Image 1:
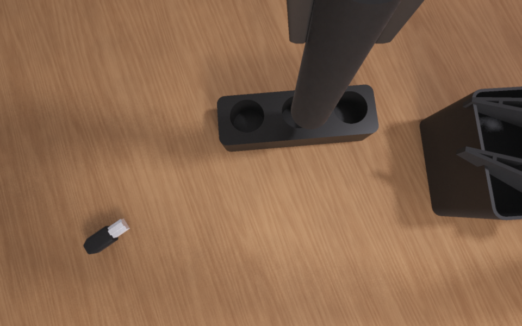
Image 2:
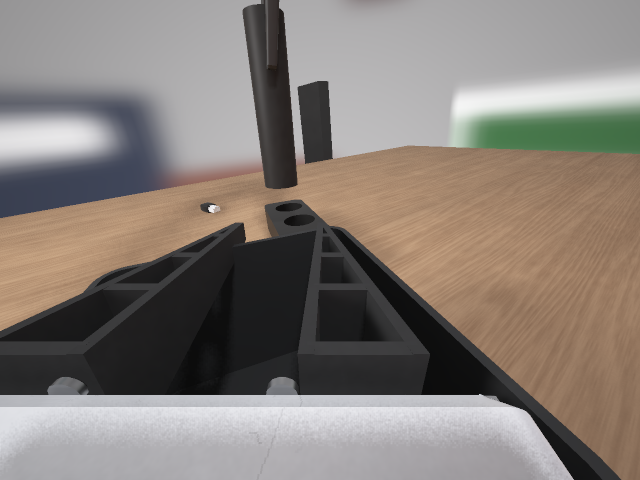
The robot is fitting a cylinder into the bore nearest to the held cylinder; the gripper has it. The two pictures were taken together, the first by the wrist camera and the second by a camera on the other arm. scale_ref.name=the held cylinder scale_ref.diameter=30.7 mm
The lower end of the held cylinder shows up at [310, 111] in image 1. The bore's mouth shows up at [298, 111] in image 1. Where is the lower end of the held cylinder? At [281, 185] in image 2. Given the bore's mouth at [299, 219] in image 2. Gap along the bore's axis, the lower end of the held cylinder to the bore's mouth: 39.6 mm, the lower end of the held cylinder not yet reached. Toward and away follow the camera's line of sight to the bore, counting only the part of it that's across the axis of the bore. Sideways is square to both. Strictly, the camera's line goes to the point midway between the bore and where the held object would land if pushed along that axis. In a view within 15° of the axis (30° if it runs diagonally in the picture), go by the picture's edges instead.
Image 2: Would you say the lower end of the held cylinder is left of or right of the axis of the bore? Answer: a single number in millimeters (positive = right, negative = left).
-12.9

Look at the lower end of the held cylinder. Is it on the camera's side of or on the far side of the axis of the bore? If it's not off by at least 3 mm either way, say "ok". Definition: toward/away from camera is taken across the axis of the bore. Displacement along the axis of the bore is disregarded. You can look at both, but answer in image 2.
Camera's side

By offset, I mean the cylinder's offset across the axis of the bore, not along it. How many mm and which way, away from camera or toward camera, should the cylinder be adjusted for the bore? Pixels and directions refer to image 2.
5.4 mm away from the camera.

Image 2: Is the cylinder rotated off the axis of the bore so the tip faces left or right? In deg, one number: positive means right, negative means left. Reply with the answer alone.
-2

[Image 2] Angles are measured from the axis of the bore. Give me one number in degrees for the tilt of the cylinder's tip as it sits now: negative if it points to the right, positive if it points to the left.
+2°
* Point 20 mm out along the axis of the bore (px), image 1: [301, 103]
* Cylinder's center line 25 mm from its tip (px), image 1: [315, 97]
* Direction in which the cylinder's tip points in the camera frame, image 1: [0.01, 0.19, 0.98]
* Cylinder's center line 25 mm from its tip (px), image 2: [278, 158]
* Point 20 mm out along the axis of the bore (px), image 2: [297, 201]
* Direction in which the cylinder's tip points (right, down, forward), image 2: [0.03, 0.92, 0.38]
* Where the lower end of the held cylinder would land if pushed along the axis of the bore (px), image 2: [287, 223]
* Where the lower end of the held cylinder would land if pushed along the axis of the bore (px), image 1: [303, 125]

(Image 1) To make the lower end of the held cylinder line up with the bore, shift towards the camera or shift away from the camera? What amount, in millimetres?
10.9 mm away
